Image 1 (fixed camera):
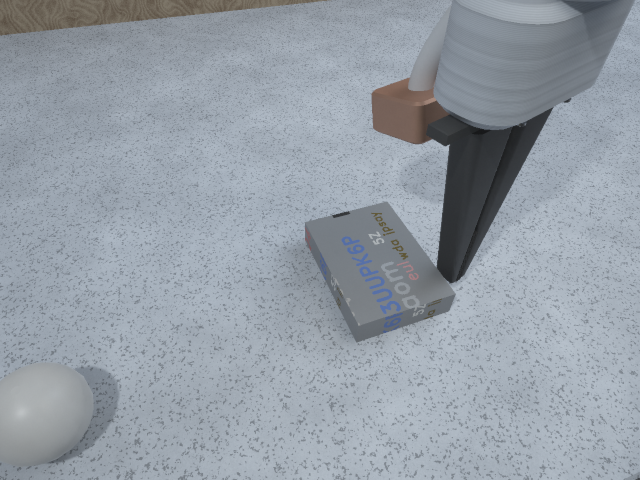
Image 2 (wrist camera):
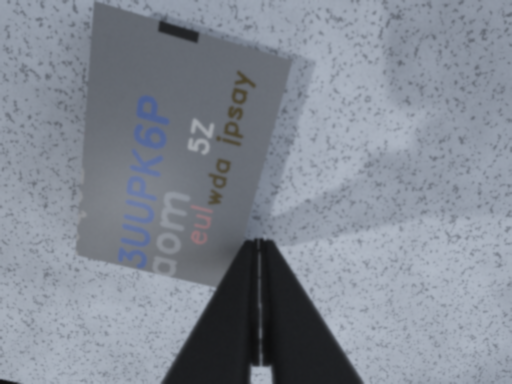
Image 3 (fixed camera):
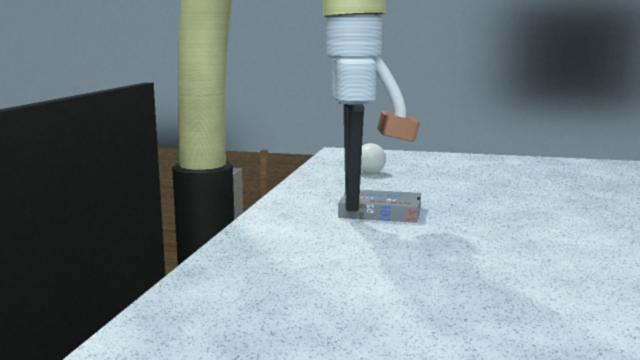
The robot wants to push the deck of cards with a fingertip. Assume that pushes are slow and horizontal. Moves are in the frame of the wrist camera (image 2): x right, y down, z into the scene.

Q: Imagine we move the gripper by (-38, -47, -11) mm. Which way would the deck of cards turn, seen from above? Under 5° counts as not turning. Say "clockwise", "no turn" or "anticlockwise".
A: no turn
